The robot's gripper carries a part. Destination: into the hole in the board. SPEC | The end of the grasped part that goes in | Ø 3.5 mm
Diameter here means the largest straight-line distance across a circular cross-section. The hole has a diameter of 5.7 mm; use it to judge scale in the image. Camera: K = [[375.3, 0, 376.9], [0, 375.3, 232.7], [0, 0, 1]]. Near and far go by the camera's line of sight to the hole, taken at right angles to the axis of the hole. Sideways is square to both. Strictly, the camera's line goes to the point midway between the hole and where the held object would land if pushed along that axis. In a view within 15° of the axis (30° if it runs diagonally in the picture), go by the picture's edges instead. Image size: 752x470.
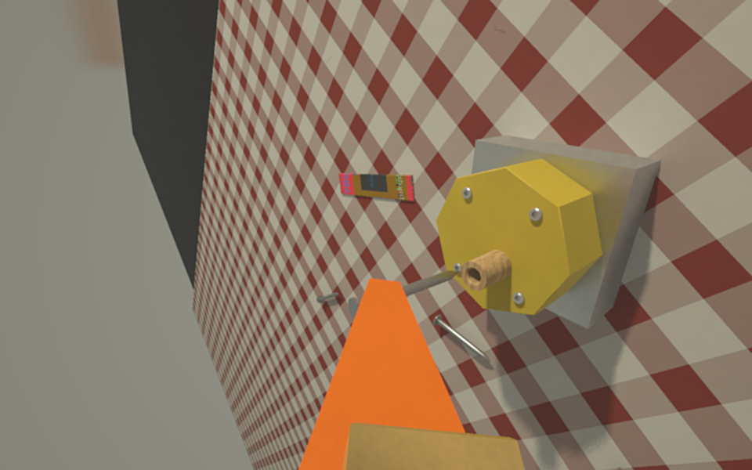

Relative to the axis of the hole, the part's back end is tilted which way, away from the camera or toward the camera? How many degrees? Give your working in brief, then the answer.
Tip at (459, 271)
30 mm back along its center line: (389, 297)
If it were straight, that would be at (396, 300)
The difference has a component of 5.3 px away from the camera
At about 1.83 px/mm, that's 5.3 / 1.83 = 2.9 mm
Its back end leans asin(2.9 / 30) = 6° that way, so its tip points toward the camera
Final answer: Away, 6°
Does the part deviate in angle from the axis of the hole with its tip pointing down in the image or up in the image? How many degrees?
Down, 3°
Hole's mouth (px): (473, 276)
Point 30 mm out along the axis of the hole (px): (413, 305)
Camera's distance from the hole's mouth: 13.9 cm
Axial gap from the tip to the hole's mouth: 4.5 mm
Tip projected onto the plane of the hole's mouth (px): (467, 267)
